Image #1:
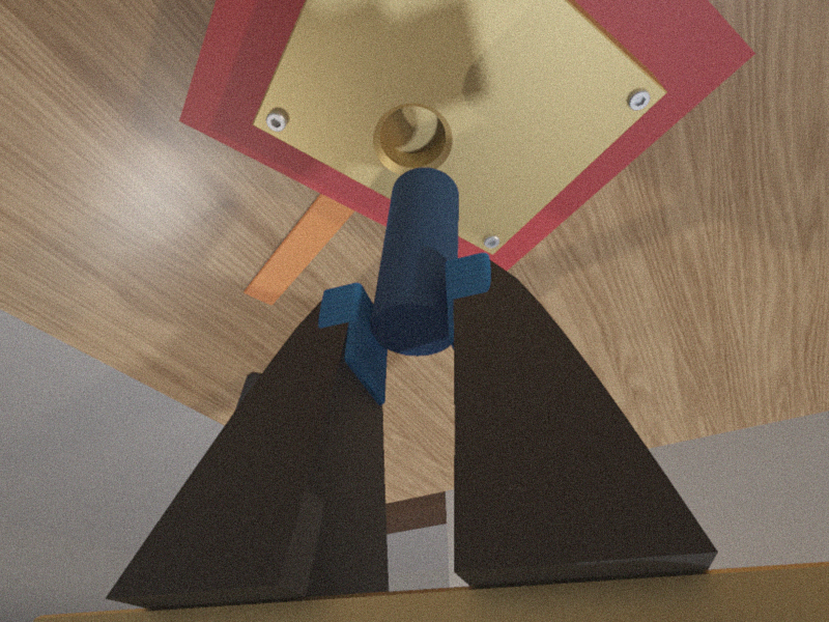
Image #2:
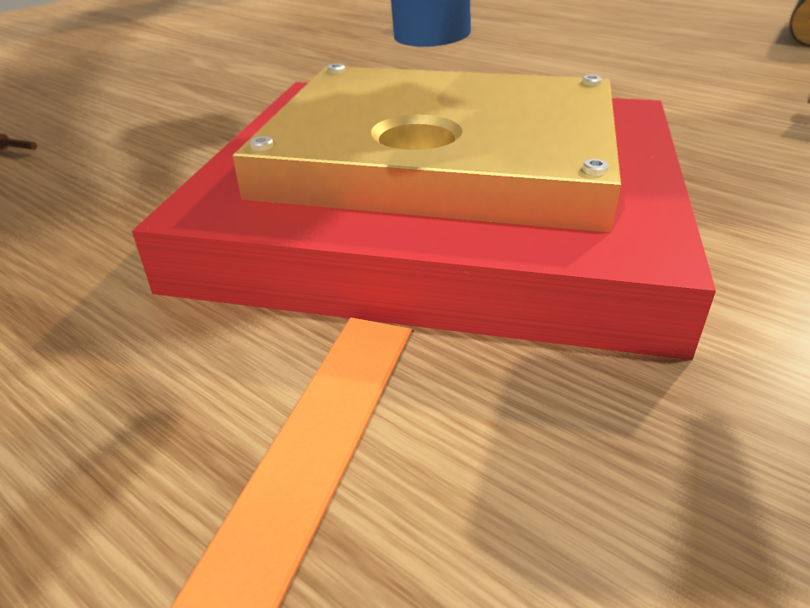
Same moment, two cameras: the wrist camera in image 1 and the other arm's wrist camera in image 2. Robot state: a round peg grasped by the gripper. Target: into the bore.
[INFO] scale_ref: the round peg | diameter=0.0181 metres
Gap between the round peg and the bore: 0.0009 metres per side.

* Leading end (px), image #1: [425, 196]
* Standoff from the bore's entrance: 23.9 mm
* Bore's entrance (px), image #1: [412, 142]
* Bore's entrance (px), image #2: [416, 131]
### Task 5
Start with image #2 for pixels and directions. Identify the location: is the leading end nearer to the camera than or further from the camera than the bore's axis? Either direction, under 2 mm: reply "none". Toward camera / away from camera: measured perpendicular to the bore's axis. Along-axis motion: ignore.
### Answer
none
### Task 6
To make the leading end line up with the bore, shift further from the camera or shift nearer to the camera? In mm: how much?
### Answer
Further, 0.6 mm
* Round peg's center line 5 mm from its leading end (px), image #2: [431, 11]
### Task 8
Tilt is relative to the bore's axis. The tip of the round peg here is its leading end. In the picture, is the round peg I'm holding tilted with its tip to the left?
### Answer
No
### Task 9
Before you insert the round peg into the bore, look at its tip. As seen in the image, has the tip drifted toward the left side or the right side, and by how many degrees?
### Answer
The right side, 3 degrees
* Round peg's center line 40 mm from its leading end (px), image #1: [414, 312]
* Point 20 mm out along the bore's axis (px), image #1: [412, 181]
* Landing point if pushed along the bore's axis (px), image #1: [424, 148]
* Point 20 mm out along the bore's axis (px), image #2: [415, 50]
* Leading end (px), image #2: [432, 33]
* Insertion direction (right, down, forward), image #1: [0.00, -0.76, 0.65]
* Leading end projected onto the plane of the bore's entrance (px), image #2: [431, 131]
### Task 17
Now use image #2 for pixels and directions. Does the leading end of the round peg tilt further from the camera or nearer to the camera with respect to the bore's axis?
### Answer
Further
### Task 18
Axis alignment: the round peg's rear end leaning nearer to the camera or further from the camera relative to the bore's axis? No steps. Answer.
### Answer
Nearer
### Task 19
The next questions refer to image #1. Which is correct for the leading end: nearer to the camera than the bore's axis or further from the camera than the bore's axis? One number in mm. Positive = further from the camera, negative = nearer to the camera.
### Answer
2.1
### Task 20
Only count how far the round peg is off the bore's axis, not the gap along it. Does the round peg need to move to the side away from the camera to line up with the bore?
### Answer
No
